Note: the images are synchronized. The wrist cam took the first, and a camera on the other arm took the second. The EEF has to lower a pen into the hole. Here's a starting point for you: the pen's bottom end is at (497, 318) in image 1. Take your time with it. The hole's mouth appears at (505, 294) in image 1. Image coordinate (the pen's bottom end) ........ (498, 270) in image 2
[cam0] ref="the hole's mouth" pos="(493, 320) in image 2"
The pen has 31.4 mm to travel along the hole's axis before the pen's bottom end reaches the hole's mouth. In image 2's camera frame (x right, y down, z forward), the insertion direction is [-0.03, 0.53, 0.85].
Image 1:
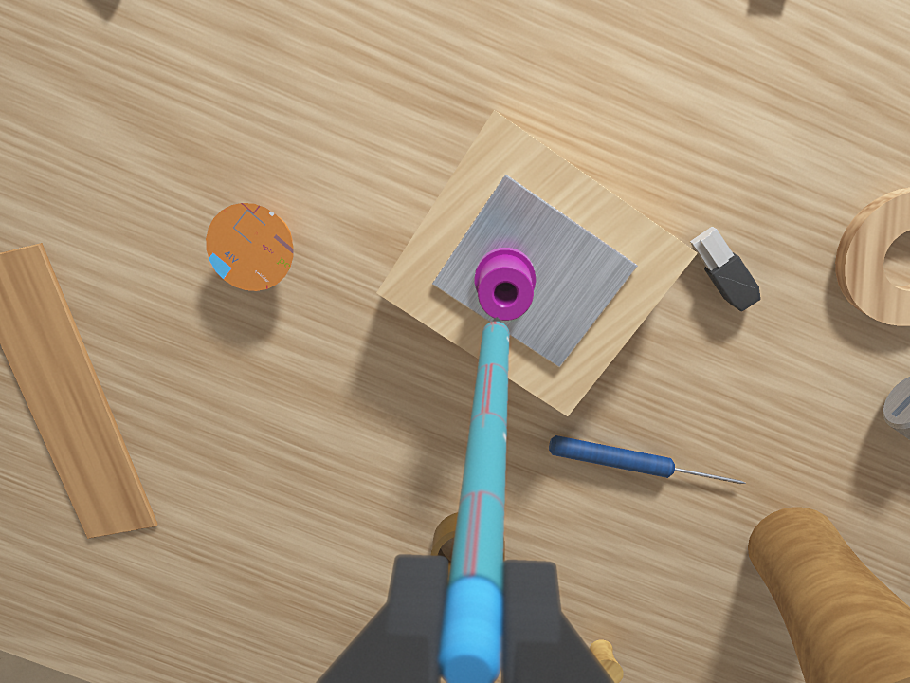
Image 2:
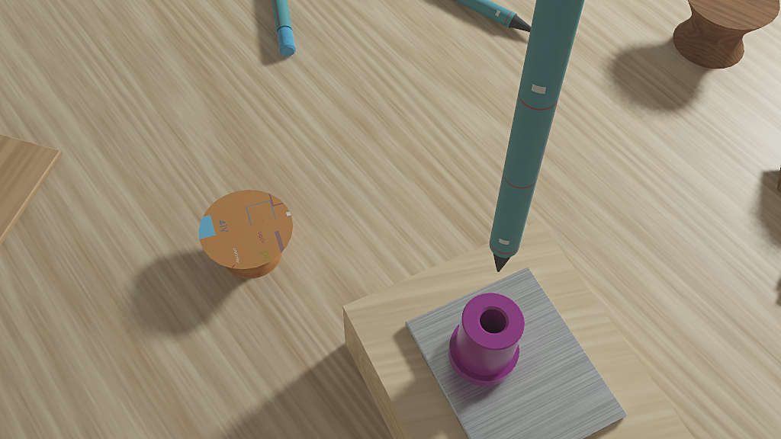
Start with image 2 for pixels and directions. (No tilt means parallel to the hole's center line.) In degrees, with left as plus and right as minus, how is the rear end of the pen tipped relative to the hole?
+2°

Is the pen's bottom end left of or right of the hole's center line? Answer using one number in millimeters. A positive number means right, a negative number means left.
-3

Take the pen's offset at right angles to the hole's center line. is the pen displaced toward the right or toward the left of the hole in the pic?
toward the left

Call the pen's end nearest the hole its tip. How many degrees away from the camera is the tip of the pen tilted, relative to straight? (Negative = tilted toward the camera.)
2°

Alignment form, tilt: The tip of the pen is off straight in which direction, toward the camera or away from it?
The tip is off straight by 2° away from the camera.

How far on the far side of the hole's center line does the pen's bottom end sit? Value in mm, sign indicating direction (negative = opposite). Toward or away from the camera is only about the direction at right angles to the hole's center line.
0
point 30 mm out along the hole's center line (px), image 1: (506, 316)
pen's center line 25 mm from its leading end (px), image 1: (495, 344)
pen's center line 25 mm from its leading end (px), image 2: (508, 227)
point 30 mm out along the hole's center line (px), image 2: (507, 277)
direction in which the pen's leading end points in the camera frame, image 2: [0.01, 0.51, 0.86]
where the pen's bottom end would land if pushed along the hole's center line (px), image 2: (484, 316)
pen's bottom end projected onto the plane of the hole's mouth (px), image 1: (497, 294)
